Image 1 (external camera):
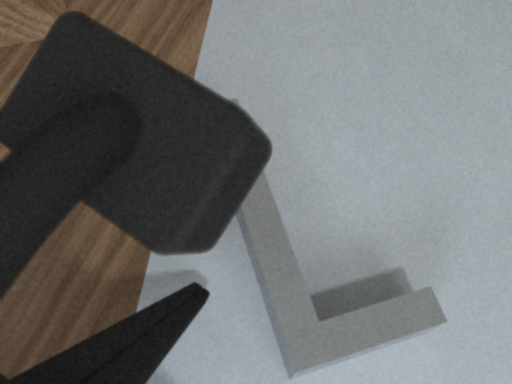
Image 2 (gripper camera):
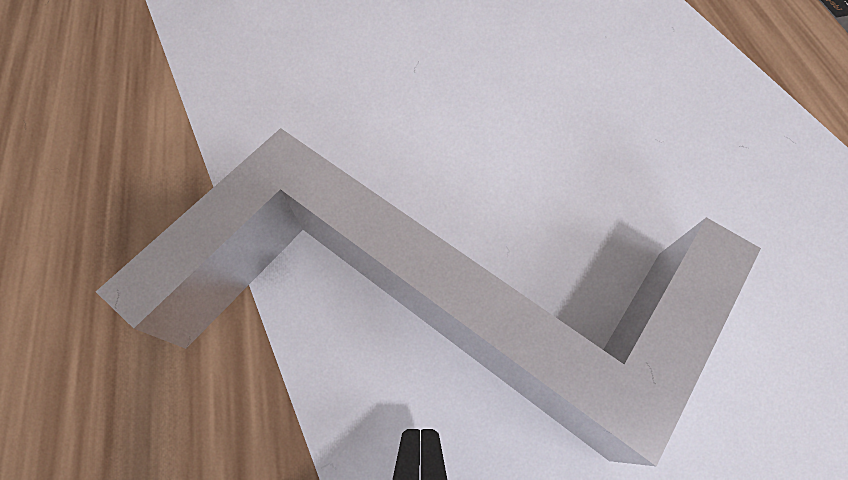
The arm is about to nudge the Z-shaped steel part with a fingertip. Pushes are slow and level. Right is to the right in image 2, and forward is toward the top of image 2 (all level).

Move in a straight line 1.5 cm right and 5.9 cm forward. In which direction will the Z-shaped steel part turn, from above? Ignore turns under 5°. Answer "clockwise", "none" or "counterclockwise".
counterclockwise
